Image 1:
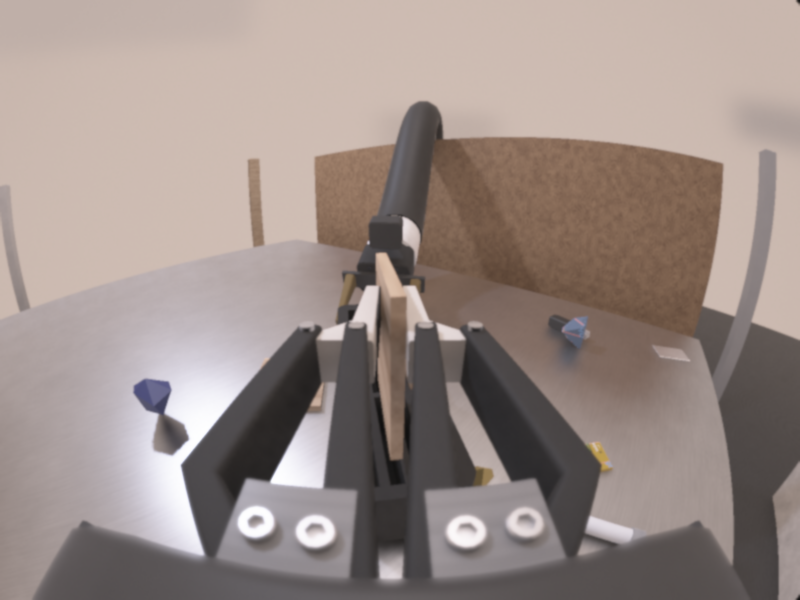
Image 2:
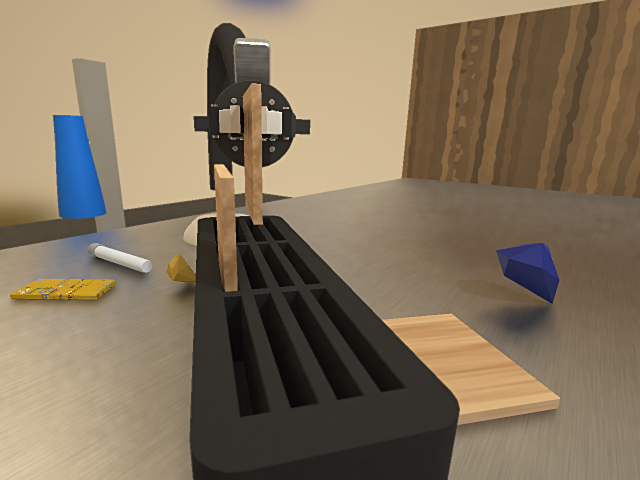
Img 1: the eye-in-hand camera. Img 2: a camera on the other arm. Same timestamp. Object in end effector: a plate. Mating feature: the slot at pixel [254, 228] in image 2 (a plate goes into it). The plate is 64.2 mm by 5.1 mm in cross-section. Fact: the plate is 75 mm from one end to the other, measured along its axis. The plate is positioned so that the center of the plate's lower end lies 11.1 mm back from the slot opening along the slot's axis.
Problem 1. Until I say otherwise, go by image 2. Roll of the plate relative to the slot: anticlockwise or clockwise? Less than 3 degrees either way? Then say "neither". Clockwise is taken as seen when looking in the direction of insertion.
neither

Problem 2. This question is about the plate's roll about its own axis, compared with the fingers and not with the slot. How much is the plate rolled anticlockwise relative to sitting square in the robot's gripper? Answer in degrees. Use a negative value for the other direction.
7

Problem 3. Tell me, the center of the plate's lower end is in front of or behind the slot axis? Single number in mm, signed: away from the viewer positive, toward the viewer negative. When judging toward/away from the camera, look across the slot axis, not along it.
-5.1

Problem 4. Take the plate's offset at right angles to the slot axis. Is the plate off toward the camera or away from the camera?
toward the camera
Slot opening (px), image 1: x=387, y=434
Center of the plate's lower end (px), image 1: x=388, y=413
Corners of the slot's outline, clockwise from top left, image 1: x=374, y=397, x=385, y=396, x=405, y=483, x=390, y=485
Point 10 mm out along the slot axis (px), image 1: x=387, y=421
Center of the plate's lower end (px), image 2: x=253, y=213
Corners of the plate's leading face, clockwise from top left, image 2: x=245, y=205, x=252, y=205, x=262, y=224, x=253, y=225
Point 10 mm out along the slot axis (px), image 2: x=254, y=213
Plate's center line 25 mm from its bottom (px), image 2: x=252, y=175
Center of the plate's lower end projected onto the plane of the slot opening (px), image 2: x=253, y=230
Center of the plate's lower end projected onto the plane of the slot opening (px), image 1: x=388, y=428
